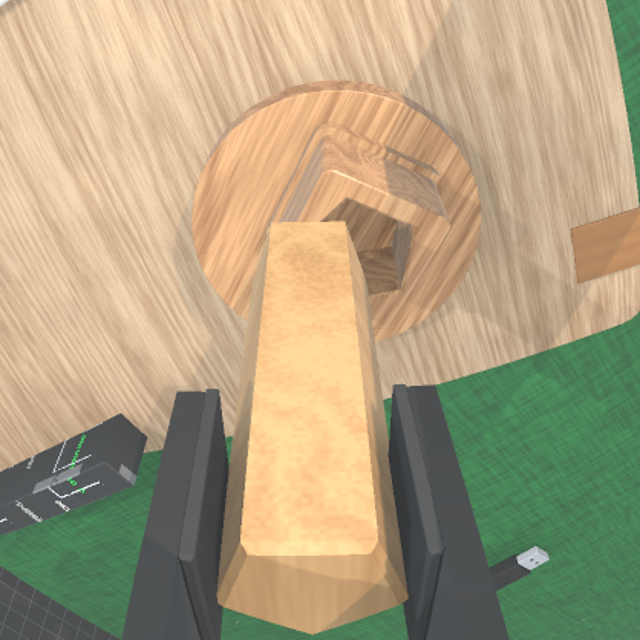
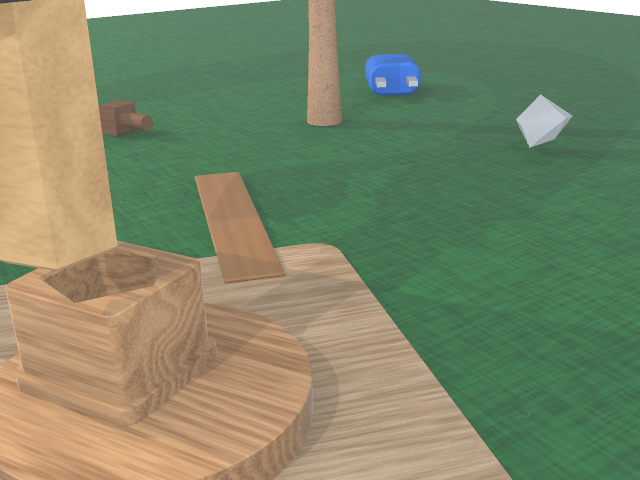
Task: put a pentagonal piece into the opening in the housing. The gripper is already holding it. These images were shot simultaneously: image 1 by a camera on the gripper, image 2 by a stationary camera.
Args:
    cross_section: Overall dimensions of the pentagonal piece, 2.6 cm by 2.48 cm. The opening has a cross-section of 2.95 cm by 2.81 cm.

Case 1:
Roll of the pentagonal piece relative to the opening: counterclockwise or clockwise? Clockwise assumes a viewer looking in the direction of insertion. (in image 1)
Counterclockwise
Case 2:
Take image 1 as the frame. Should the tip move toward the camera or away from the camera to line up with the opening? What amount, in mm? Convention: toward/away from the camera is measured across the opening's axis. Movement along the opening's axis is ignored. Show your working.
Image 1: tip at (309, 262), opening at (357, 256)
Image 2: tip at (60, 250), opening at (105, 272)
Let g be the gap along the axis, d the offset away from image 1's camera, and s the offset to the right in image 1
s ≈ -11.6 mm
In image 1 it looks 0.3 mm out along the axis: 0.51 g + 0.86 d + 0.06 s = 0.3
In image 2 it looks 6.7 mm out along the axis: 0.91 g - 0.13 d + 0.39 s = 6.7
Solving: g = 11.5 mm, d = -5.7 mm
Answer: 5.7 mm away
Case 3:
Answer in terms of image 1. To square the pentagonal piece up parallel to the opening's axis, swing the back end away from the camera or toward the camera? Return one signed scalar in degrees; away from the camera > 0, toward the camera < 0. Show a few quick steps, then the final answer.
If it were straight, the pentagonal piece would be seen about 31° from end-on
It's seen about 31° from end-on
Its back end leans 31 - 31 = 0°
Answer: 0
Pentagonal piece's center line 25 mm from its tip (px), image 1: (309, 328)
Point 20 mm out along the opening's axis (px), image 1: (362, 301)
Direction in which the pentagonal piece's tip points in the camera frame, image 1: [-0.01, -0.41, 0.91]
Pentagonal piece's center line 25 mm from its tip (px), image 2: (43, 147)
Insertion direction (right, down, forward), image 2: [0.03, 0.92, 0.40]
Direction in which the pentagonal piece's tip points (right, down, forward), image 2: [0.02, 0.92, 0.39]
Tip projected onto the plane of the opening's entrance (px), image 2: (68, 294)
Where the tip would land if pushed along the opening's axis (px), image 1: (309, 238)
